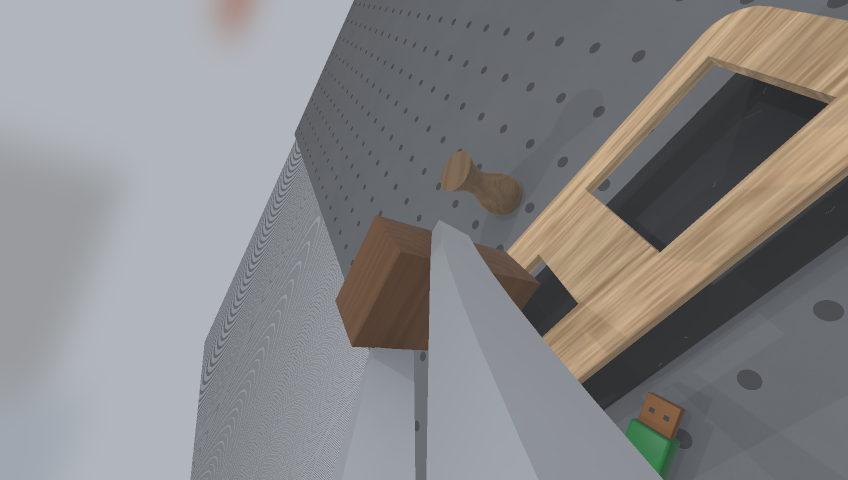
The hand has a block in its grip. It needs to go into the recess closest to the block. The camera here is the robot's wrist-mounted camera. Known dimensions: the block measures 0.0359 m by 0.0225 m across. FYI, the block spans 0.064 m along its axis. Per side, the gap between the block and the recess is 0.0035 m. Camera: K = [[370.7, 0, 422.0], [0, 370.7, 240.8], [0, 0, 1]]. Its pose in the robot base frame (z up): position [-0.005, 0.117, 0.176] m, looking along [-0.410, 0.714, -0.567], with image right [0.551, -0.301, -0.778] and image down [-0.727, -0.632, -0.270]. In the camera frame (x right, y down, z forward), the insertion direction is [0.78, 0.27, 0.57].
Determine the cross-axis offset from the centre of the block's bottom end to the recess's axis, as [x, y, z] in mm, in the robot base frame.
[-1.0, -0.4, 0.0]
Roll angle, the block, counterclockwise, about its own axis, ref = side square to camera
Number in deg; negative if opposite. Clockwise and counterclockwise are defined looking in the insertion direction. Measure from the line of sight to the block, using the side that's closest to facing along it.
-32
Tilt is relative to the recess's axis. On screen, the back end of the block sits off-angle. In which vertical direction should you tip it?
Up
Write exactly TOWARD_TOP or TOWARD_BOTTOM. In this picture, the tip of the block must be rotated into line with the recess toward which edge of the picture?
TOWARD_BOTTOM
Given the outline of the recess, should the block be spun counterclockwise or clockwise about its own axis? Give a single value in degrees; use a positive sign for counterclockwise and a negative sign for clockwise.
-9
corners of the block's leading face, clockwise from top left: [506, 253], [539, 283], [492, 352], [466, 316]
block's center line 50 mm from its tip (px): [399, 285]
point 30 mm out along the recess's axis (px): [475, 298]
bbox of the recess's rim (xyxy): [479, 254, 578, 368]
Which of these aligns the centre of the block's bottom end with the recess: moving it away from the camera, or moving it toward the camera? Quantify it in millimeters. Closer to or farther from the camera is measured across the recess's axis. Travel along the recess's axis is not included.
away, 0.3 mm
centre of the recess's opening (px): [523, 310]
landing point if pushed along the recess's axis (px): [524, 308]
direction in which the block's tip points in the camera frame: [0.80, 0.21, 0.57]
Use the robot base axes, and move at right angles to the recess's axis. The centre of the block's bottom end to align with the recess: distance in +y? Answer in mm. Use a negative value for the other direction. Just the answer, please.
-0.4
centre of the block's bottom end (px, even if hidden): [499, 301]
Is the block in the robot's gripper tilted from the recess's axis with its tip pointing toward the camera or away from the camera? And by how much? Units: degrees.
toward, 1°
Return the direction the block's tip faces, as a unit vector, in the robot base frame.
[0.06, 0.03, -1.00]
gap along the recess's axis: 16.4 mm
